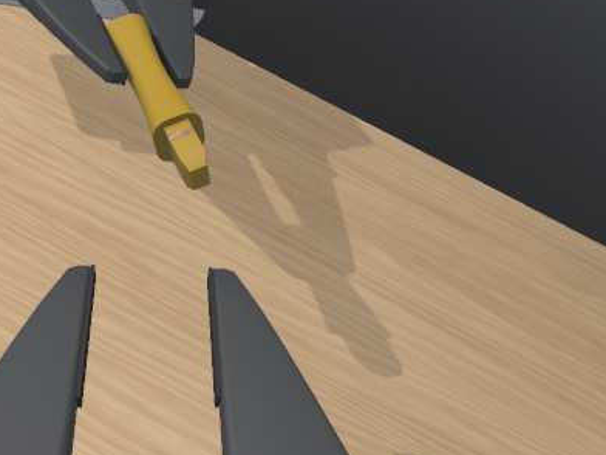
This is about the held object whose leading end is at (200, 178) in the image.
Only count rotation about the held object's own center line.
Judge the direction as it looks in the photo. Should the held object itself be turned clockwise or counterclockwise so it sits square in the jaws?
clockwise
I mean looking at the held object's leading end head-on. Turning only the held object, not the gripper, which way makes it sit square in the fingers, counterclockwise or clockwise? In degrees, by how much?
29° clockwise
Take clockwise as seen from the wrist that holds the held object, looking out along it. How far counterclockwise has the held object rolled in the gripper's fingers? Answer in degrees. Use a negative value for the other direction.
-29
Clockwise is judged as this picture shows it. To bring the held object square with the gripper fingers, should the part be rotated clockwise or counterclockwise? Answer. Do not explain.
clockwise
